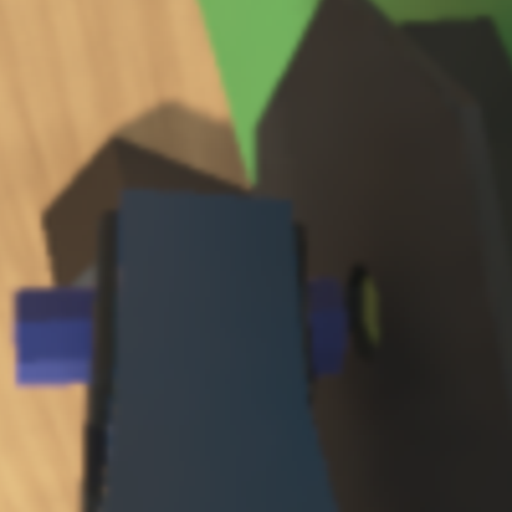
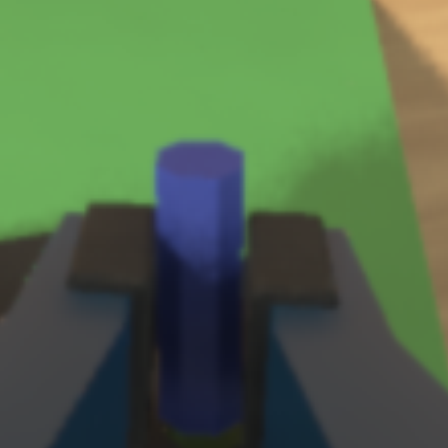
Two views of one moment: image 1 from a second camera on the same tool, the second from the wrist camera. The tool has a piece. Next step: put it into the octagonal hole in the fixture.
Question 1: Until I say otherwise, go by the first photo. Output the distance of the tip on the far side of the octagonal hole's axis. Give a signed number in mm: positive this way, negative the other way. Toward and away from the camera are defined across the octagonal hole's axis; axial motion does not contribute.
+0.1
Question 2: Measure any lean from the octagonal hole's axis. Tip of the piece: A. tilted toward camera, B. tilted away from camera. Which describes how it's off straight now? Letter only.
A
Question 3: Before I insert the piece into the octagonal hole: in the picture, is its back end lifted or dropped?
Lifted
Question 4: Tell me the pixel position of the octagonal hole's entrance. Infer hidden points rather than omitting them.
(361, 312)
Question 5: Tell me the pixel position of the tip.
(334, 325)
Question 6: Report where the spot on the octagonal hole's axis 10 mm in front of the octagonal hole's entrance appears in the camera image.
(242, 323)
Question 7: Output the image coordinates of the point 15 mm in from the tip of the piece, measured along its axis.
(151, 332)
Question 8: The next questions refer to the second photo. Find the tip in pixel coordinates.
(200, 408)
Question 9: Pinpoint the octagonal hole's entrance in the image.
(205, 423)
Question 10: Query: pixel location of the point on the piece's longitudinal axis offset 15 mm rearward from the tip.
(200, 269)
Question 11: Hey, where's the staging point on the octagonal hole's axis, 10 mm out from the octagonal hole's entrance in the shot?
(208, 339)
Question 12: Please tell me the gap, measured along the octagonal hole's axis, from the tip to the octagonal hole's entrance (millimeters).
2.4
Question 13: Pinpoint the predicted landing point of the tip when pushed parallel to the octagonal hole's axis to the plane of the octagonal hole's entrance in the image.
(199, 427)
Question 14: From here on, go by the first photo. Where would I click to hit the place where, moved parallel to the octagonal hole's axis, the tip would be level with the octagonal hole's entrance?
(362, 322)
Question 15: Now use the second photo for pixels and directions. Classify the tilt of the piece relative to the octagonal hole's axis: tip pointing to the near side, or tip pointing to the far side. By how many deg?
5.2° to the near side
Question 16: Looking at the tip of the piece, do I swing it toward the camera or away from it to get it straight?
Away
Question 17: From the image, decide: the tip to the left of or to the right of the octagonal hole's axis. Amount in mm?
0.6 mm left
